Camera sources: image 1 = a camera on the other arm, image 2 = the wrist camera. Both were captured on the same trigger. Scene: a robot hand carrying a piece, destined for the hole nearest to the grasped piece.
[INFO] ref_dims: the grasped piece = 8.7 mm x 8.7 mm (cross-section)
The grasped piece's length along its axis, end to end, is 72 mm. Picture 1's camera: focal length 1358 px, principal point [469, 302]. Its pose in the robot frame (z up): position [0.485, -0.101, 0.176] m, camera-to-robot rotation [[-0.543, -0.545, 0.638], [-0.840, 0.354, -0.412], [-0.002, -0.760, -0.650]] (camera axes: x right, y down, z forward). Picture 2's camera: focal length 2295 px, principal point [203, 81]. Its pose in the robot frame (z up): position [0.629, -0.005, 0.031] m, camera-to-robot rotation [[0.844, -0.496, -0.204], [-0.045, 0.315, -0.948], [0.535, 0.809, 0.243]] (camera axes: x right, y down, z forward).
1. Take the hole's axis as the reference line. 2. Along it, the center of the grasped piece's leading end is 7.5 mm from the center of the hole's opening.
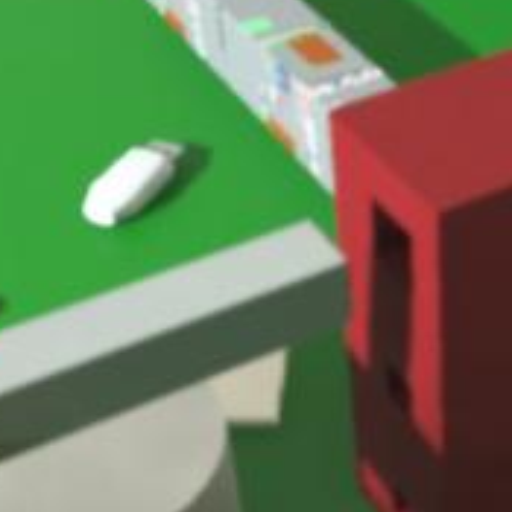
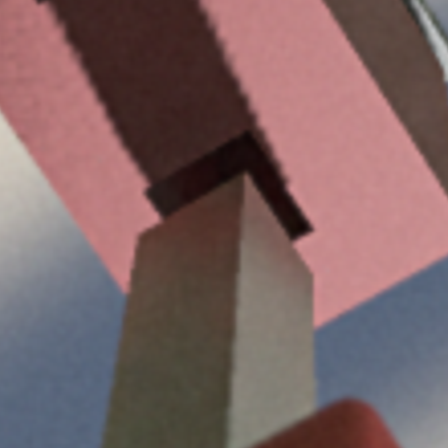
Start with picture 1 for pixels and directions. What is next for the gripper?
It's lined up and straight, so guide it straight in.
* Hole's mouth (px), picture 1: [392, 247]
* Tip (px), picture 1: [334, 269]
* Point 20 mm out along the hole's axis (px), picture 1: [232, 309]
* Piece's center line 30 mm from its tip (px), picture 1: [75, 368]
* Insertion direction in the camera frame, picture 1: [0.84, -0.35, 0.41]
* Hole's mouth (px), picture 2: [228, 210]
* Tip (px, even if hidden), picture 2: [225, 251]
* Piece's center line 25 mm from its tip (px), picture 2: [212, 415]
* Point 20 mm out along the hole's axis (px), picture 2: [218, 326]
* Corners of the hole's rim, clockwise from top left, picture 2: [141, 191], [248, 128], [315, 230], [209, 290]
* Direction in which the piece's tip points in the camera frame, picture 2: [0.04, -0.31, 0.95]
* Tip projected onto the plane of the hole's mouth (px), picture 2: [229, 211]
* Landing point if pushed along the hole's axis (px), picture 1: [392, 246]
